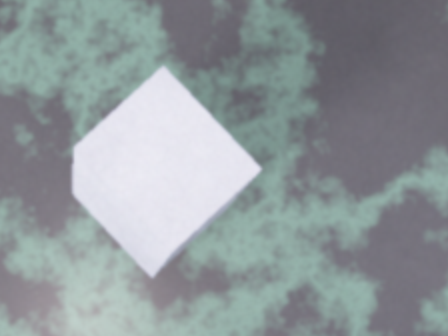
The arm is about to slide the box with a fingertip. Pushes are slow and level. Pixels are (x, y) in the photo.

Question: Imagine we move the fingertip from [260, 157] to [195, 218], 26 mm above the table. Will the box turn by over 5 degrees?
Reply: Yes.
